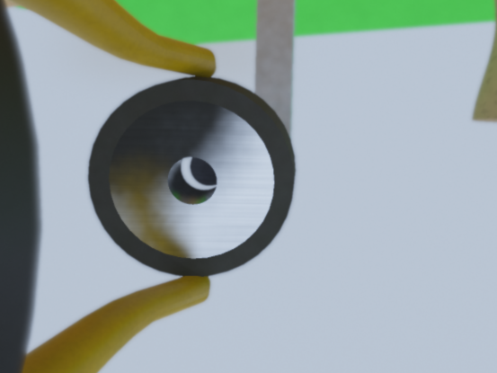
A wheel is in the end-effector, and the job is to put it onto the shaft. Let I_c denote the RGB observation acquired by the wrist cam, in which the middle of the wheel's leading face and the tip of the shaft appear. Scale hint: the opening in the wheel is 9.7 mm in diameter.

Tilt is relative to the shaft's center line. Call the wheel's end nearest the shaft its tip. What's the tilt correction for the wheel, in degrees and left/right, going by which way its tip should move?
2° right

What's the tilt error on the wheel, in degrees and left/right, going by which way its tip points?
2° left

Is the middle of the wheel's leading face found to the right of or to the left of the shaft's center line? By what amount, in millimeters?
0.3 mm right

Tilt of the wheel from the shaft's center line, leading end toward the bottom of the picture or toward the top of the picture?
Up

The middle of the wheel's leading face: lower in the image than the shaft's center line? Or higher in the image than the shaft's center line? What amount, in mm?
0.0 mm

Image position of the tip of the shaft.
(209, 166)

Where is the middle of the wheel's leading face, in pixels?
(203, 168)

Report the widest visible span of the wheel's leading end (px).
187

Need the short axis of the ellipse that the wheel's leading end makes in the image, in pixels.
178

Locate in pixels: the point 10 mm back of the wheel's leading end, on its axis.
(195, 177)

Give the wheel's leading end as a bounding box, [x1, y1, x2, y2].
[109, 76, 295, 254]

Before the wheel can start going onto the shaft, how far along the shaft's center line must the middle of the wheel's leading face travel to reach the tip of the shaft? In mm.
Hard to tell when looking along the axis: probably 4 to 20 mm. A look from the side would settle it.

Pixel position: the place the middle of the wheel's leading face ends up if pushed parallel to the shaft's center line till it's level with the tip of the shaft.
(210, 166)

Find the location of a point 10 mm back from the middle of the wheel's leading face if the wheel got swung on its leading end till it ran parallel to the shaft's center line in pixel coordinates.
(193, 169)

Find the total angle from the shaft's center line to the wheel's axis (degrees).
10
